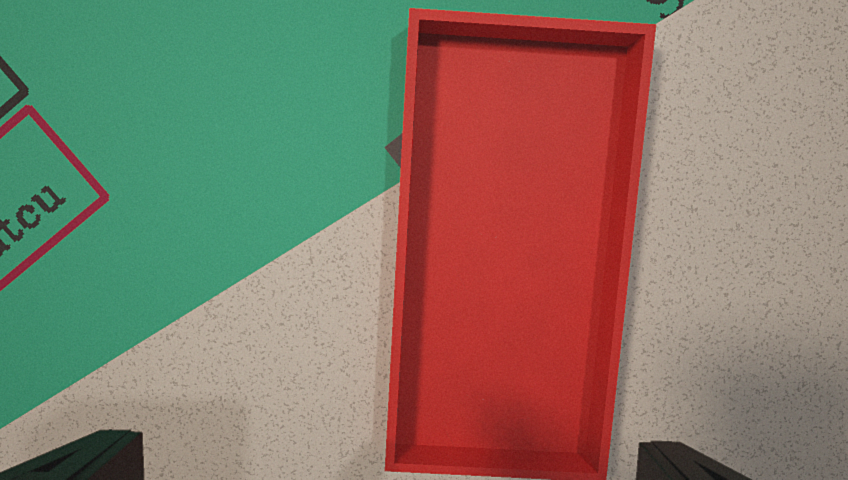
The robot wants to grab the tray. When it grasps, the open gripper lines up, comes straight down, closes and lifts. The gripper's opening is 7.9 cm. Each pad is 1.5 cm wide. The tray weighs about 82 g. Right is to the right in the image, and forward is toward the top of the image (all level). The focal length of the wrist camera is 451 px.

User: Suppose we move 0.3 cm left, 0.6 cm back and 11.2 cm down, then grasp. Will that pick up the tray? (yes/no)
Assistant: no

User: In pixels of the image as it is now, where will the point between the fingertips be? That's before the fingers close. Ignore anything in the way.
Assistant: [400, 319]

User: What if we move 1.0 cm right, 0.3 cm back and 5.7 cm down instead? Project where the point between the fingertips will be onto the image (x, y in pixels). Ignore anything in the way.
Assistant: [437, 364]

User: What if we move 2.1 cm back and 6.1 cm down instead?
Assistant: [404, 418]
